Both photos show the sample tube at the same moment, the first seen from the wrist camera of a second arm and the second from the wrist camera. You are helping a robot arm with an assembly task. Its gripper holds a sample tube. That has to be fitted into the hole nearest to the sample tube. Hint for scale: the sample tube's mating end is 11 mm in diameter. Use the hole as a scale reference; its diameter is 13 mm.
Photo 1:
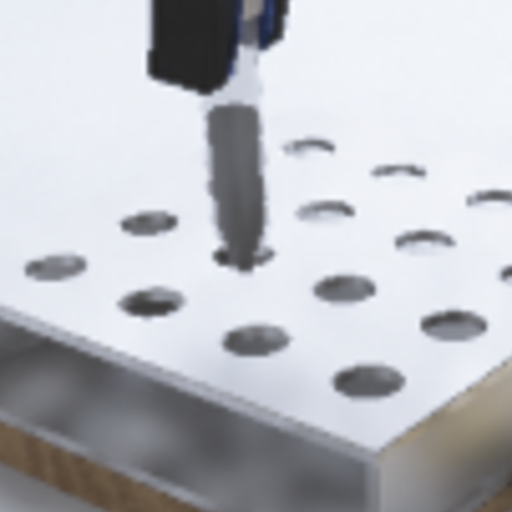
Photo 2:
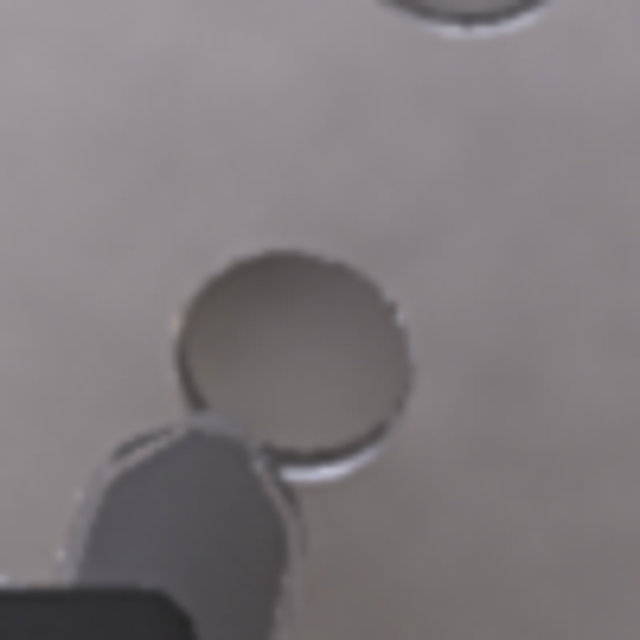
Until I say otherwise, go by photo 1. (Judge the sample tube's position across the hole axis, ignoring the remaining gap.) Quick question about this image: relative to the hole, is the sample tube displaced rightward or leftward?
It's displaced leftward.
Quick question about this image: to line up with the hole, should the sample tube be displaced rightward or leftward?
It should be displaced rightward.
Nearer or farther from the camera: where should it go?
nearer
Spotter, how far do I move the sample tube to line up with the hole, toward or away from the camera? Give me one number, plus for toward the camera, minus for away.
+3.1 mm
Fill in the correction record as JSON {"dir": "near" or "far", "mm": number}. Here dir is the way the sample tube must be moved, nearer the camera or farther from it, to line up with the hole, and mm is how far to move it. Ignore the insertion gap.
{"dir": "near", "mm": 3.1}
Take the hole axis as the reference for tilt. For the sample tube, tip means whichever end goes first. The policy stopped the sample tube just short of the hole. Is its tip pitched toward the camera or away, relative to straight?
Its tip is pitched away from the camera.
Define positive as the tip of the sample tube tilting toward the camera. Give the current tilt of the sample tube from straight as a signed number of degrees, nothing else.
-2
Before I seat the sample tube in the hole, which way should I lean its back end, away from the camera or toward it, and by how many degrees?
Away from the camera, by 2 degrees.
